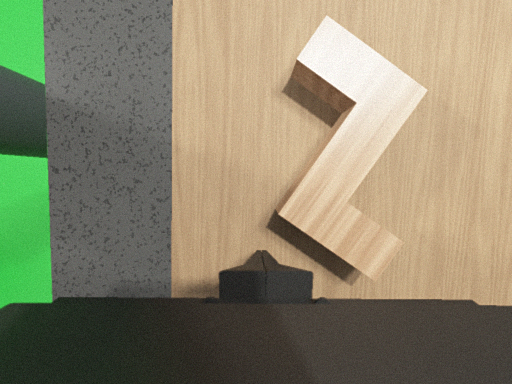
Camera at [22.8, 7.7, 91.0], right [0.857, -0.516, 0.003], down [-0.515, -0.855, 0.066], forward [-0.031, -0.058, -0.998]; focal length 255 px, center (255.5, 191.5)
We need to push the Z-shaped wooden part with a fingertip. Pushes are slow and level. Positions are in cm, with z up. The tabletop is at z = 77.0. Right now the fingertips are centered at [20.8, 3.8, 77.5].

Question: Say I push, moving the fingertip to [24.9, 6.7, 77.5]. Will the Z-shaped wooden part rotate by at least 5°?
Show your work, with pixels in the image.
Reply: The push goes from [261, 256] to [300, 170].
In the image, it goes mostly up.
The center of mass is at [344, 154]. Projected to the push's height, it's at [340, 155].
The push's line passes left of the center of mass.
Pushing up, left of the center of mass, turns it clockwise.
Answer: Yes

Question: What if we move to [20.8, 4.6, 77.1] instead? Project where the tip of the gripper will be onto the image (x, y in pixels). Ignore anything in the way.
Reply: [253, 241]

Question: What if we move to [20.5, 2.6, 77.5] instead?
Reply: [268, 278]

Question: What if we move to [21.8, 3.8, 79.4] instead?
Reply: [280, 259]

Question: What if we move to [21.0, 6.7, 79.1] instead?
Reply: [234, 212]

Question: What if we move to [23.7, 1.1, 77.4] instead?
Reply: [332, 271]
